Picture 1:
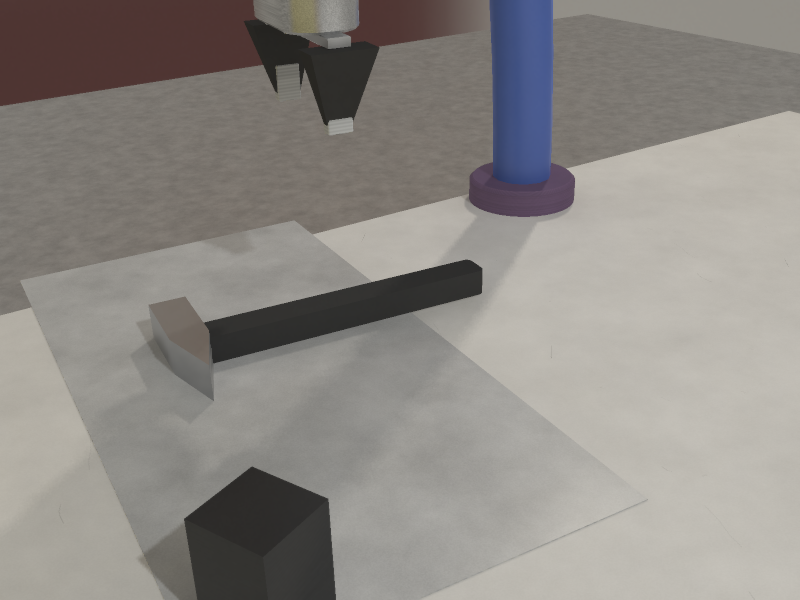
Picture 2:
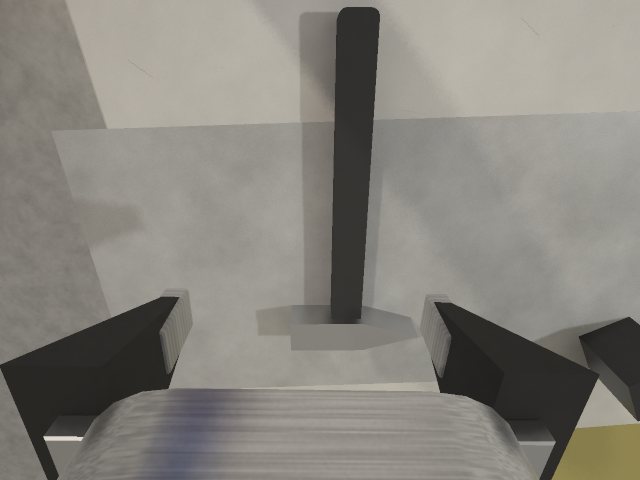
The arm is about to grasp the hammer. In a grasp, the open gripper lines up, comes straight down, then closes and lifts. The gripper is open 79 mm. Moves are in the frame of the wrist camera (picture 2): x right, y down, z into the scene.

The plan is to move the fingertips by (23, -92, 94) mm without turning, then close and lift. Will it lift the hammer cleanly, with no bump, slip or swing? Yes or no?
No

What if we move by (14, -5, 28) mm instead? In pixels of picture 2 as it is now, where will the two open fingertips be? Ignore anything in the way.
(248, 284) and (437, 288)

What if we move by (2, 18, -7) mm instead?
(190, 367) and (434, 371)
